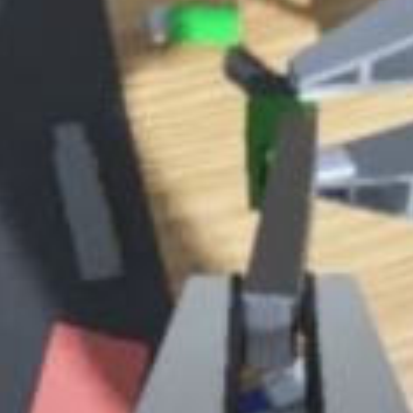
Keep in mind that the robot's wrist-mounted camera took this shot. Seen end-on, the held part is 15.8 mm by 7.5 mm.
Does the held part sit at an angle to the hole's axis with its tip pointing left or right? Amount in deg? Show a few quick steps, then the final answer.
Tip at x=299, y=145
50 mm back along its center line: x=274, y=301
If it were straight, that would be at x=306, y=333
The difference has a component of 31.7 px left
At about 6.85 px/mm, that's 31.7 / 6.85 = 4.6 mm
Its rear end leans asin(4.6 / 50) = 5° that way, so its tip points right
So: Right, 5°

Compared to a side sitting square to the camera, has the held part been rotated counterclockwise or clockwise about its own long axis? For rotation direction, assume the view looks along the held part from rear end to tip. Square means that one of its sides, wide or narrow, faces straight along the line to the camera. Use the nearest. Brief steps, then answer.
Across its tip, its midline runs from x=285, y=144 to x=314, y=145
Square to the camera, that would run from x=285, y=143 to x=314, y=147
So it's rolled about 6° counterclockwise
So: Counterclockwise

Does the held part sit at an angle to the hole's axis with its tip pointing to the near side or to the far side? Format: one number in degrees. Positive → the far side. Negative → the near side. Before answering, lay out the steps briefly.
Tip at x=299, y=145
50 mm back along its center line: x=274, y=301
If it were straight, that would be at x=306, y=333
The difference has a component of 29.2 px to the near side
At about 3.7 px/mm, that's 29.2 / 3.7 = 7.9 mm
Its rear end leans asin(7.9 / 50) = 9° that way, so its tip points to the far side
So: +9

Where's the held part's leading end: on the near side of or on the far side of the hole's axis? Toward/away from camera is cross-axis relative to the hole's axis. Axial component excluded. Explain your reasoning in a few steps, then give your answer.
Tip at x=299, y=145, hole at x=281, y=174
Gap along the axis ≈ 1.7 mm
Pushed straight in, it lands at x=299, y=140
Its miss has a component of 33.3 px to the near side
Scale that way ≈ 3.47 px/mm
Offset = 33.3 / 3.47 = 9.6 mm
So: Near side
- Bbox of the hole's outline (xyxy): [257, 144, 302, 202]
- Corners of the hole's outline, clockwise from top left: x=257, y=144, x=302, y=144, x=302, y=201, x=260, y=202
